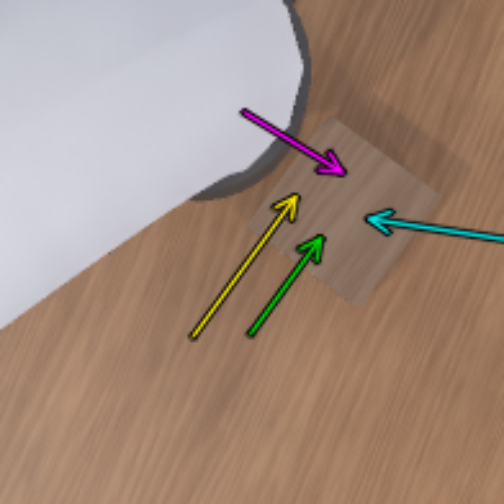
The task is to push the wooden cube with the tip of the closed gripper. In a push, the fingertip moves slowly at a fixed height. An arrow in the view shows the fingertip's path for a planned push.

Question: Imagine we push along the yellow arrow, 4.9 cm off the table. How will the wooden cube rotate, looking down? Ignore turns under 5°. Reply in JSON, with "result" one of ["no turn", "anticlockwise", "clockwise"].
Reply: {"result": "clockwise"}
